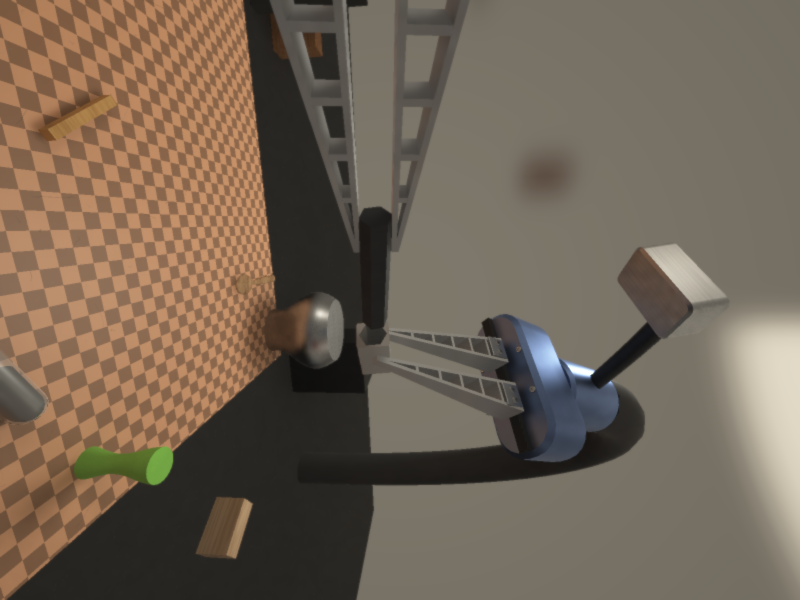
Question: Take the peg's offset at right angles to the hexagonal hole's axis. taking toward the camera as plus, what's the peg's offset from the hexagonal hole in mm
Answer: -2.3 mm

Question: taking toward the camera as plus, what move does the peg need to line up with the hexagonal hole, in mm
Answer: +2.3 mm

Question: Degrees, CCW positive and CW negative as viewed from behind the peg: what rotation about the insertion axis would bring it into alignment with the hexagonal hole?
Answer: -11°

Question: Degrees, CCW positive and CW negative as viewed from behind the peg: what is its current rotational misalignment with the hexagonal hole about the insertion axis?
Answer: 11°

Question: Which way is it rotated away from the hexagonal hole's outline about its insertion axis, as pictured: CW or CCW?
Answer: CCW

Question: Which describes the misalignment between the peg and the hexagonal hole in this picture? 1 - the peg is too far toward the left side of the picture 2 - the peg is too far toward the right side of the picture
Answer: 2

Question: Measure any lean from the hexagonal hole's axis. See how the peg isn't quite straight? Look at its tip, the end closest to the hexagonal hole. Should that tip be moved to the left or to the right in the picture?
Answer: Right
